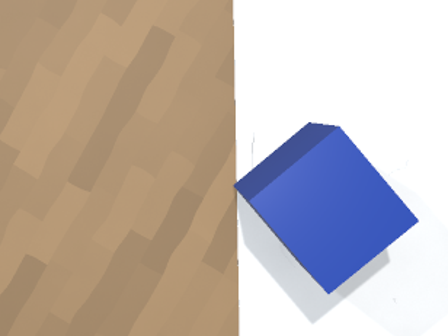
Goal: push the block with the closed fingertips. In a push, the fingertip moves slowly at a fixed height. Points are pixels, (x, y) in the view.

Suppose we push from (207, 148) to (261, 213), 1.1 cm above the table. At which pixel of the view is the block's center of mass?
(317, 201)

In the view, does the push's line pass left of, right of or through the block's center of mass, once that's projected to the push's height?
Left of it

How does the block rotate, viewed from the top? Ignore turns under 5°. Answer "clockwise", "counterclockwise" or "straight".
counterclockwise
